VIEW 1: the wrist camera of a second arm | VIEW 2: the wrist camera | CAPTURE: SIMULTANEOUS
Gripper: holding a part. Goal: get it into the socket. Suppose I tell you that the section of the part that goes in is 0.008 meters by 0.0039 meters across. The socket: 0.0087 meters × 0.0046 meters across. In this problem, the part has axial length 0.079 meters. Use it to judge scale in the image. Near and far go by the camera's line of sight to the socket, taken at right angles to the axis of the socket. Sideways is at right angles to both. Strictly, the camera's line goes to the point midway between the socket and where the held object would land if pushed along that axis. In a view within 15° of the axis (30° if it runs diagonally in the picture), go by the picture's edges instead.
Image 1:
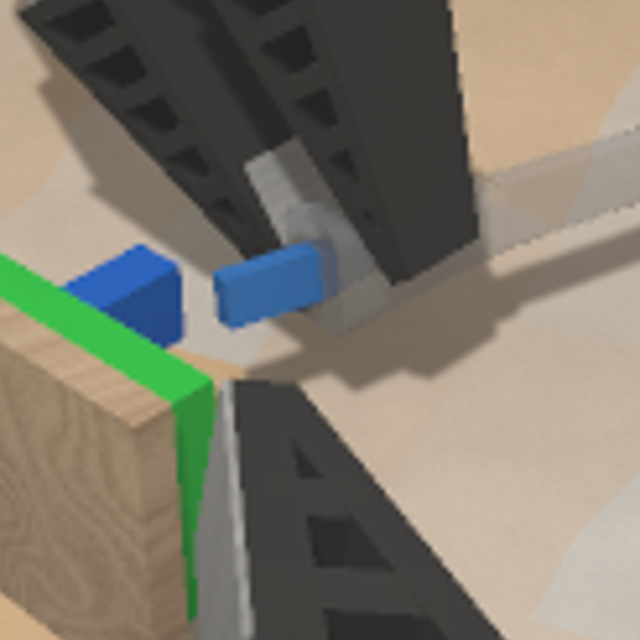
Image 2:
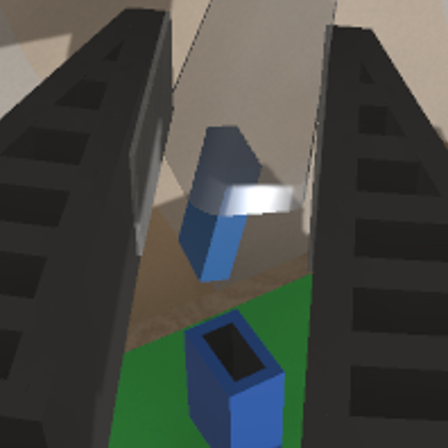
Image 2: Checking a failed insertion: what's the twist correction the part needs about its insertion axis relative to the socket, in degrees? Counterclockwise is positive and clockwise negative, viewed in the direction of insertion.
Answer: 8°
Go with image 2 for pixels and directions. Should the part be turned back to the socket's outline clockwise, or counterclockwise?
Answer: counterclockwise
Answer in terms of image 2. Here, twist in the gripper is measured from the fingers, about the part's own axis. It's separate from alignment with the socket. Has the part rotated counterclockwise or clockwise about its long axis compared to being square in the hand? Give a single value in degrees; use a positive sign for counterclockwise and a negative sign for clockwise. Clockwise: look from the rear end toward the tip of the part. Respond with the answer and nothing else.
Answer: 28
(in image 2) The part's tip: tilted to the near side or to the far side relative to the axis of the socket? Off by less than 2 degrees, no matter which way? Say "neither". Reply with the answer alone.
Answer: Near side
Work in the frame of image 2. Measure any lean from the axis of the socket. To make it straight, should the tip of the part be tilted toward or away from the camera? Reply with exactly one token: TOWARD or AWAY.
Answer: AWAY
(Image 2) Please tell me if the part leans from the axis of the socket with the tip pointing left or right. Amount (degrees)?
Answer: 13 degrees left
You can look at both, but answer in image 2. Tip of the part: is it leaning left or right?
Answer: Left.
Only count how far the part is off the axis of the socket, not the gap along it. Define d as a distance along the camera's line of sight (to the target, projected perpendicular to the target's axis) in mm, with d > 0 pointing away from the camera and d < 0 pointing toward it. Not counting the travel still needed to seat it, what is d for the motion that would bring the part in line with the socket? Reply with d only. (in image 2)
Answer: -6
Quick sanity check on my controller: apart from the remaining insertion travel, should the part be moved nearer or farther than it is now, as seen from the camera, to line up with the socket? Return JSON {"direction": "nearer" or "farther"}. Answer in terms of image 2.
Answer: {"direction": "nearer"}
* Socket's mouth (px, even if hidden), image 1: (162,290)
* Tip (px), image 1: (221,301)
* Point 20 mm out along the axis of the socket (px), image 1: (264,232)
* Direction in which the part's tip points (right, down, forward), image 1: [-0.90, 0.26, -0.36]
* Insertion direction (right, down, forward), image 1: [-0.75, 0.38, -0.55]
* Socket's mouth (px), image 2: (233,351)
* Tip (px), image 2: (202,260)
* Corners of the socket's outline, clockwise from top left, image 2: (201,335), (232,322), (266,368), (234,382)
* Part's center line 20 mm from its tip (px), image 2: (237,135)
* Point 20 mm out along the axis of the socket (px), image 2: (233,252)
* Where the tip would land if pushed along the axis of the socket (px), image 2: (204,313)
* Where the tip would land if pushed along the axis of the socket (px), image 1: (165,334)
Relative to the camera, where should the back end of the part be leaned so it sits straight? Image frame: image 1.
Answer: Away from the camera
